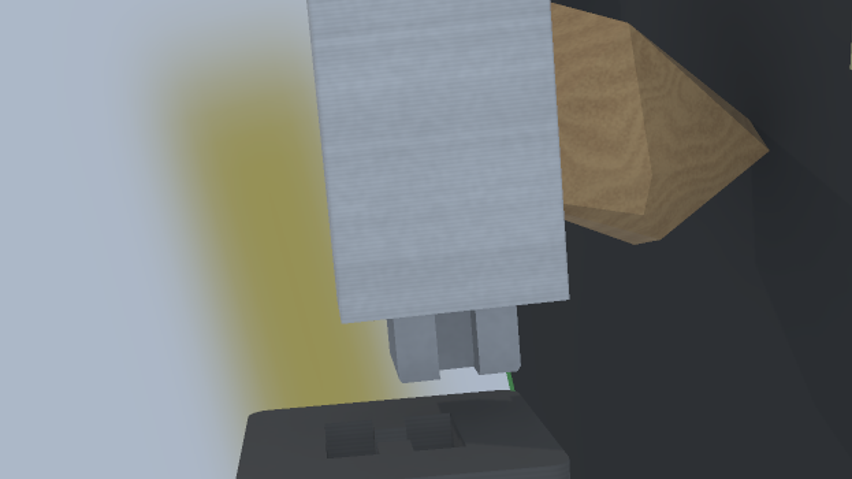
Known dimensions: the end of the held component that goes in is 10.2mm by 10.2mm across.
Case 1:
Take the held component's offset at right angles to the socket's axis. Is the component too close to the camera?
No.

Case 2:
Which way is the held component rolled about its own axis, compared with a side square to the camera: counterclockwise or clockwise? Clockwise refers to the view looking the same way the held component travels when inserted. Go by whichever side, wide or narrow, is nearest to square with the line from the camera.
counterclockwise

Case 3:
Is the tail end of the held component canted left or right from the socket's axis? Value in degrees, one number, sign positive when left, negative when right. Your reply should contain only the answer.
1

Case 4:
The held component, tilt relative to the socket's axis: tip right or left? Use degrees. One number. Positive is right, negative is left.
1
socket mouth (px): (391, 434)
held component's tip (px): (452, 364)
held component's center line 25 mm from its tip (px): (427, 73)
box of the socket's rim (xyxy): [325, 413, 464, 458]
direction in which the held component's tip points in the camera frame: [0.10, 0.97, 0.20]
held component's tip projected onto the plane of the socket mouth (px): (455, 408)
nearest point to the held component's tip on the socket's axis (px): (388, 387)
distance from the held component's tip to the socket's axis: 9.2 mm
